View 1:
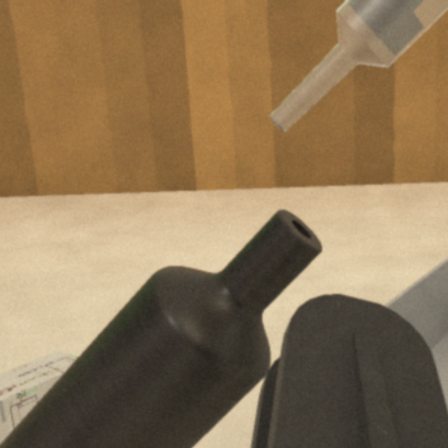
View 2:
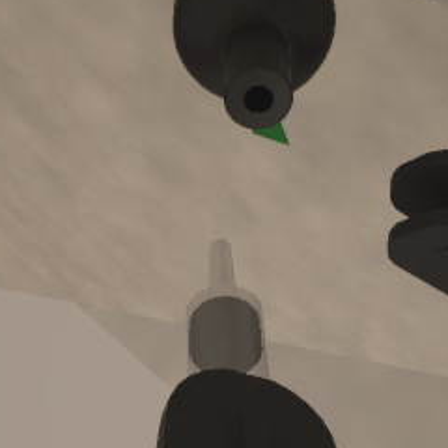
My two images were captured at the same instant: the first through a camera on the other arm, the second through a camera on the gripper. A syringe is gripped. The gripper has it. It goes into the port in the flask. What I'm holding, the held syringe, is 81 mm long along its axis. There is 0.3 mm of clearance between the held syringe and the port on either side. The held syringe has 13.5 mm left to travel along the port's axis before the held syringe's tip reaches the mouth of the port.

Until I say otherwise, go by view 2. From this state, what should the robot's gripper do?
Swing the syringe's tail end 3.5° away from the camera, pivoting on its tip. Shift the syringe 7.0 mm right and 19.1 mm towards the camera. Then push it straight in.
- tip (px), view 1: (277, 123)
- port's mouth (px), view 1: (301, 229)
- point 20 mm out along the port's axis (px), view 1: (377, 150)
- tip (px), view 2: (220, 247)
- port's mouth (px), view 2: (258, 99)
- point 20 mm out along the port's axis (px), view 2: (262, 167)
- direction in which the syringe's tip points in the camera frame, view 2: [0.00, -0.67, 0.74]
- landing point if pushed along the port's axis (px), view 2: (220, 201)
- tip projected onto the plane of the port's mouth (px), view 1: (223, 183)
